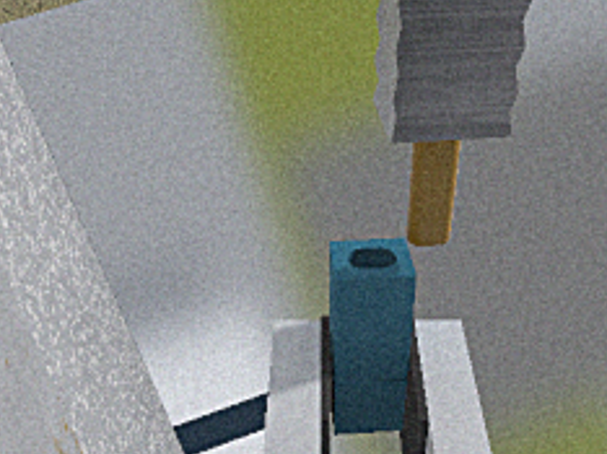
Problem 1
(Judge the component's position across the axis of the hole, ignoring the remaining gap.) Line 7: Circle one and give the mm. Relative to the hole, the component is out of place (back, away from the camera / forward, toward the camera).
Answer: Back, away from the camera, 1.2 mm

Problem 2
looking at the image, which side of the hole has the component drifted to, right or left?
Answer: right
